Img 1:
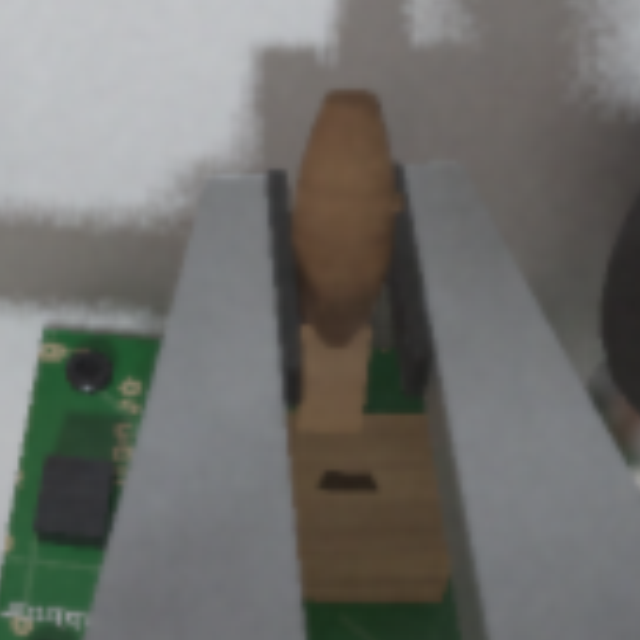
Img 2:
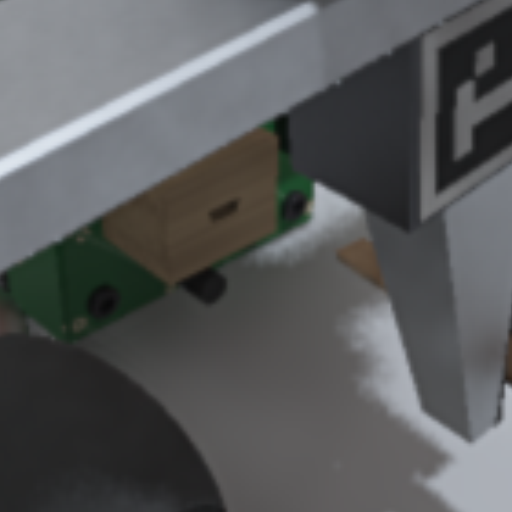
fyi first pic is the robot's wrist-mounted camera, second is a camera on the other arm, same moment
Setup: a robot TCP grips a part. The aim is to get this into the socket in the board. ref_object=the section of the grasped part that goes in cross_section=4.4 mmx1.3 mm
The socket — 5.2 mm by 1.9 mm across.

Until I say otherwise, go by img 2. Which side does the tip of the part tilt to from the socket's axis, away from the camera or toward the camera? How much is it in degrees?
Toward, 1°
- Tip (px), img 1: (329, 425)
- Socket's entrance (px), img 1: (347, 481)
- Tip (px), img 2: (348, 249)
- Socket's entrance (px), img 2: (224, 210)
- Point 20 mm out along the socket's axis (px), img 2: (343, 288)
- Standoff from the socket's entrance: 18.5 mm
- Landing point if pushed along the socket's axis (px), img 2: (236, 180)
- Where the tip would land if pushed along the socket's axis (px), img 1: (323, 516)
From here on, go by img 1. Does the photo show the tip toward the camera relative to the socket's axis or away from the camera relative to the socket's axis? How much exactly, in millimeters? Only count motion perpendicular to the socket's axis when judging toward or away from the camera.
Toward, 3.6 mm
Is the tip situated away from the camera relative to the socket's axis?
No
